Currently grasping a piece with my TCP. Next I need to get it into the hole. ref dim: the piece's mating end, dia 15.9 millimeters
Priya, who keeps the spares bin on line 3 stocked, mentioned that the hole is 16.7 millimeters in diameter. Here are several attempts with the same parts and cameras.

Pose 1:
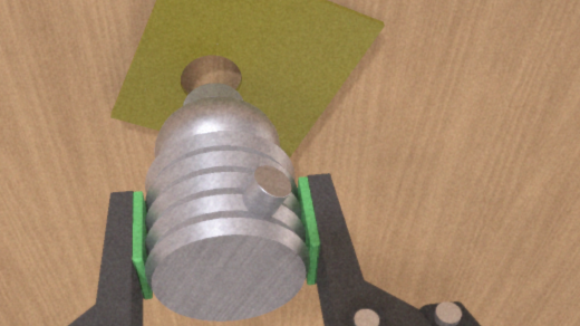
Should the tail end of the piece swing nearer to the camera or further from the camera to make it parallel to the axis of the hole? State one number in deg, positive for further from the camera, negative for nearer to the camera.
0
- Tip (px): (213, 105)
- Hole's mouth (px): (211, 80)
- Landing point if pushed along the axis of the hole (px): (211, 80)

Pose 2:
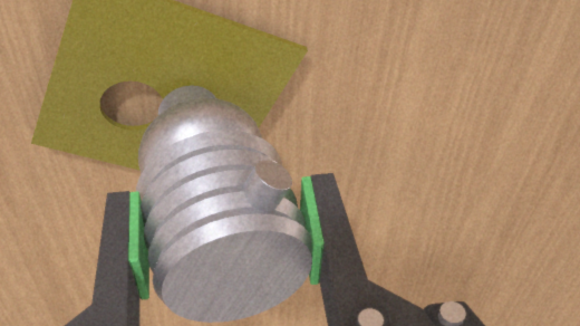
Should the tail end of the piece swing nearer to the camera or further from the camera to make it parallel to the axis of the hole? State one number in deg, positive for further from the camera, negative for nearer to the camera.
1
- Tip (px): (187, 109)
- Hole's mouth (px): (132, 106)
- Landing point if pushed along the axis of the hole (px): (187, 105)

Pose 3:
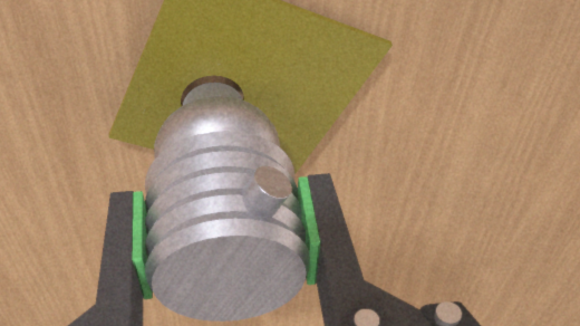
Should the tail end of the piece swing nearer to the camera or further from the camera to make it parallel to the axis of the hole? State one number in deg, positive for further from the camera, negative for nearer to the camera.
0
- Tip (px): (212, 105)
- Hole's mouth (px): (212, 100)
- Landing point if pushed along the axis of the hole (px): (212, 101)

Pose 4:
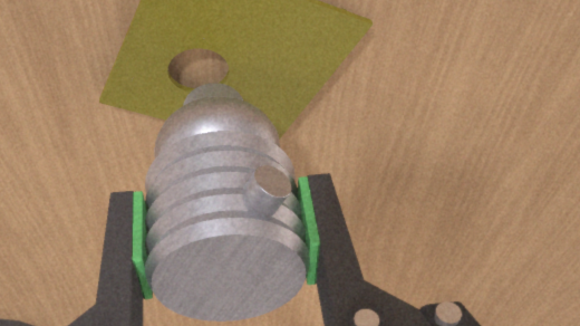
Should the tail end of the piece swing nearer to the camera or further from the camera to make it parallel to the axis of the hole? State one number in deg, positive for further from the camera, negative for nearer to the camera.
7
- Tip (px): (213, 105)
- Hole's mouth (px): (198, 71)
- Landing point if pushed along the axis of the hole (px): (212, 69)

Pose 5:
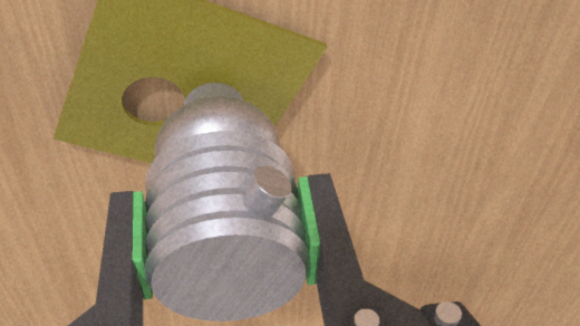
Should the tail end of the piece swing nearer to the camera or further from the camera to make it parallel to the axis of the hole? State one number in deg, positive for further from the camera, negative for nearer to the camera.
0
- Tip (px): (213, 105)
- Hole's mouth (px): (153, 102)
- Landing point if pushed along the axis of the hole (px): (212, 96)

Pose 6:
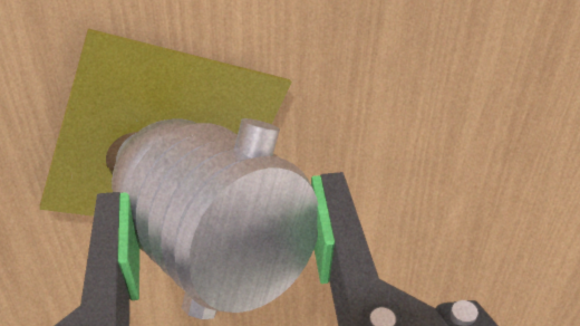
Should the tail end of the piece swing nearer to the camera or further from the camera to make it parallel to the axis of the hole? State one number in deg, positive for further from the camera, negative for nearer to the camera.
11
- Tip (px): (142, 158)
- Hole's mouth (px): (136, 157)
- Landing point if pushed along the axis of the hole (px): (139, 150)

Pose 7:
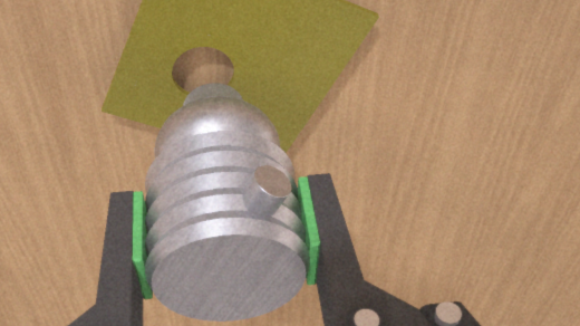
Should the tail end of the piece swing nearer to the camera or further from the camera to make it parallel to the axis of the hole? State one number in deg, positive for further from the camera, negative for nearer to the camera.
-2
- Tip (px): (213, 105)
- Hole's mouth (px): (203, 73)
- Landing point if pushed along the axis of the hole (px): (211, 83)

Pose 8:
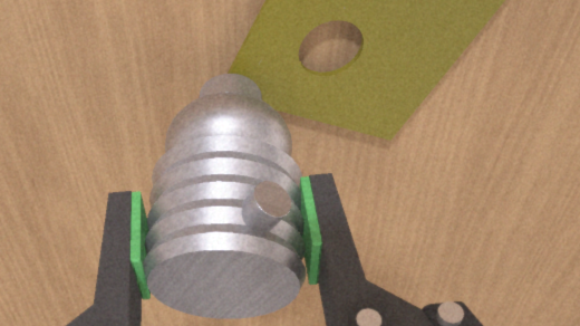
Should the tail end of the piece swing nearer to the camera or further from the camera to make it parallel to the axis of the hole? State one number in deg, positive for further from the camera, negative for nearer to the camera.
-4
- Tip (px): (230, 94)
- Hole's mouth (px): (331, 49)
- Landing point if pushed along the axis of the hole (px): (228, 86)
